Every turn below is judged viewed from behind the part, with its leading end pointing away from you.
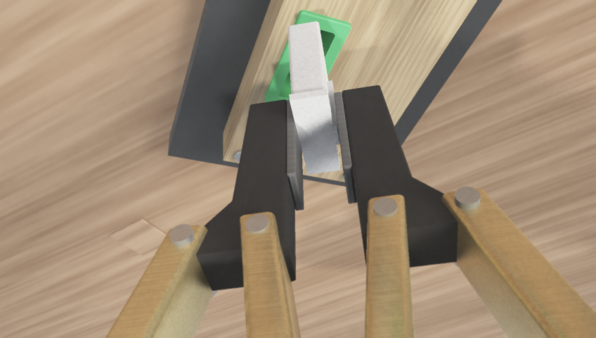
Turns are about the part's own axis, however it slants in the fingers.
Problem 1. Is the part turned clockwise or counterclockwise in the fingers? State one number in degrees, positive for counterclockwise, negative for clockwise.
0
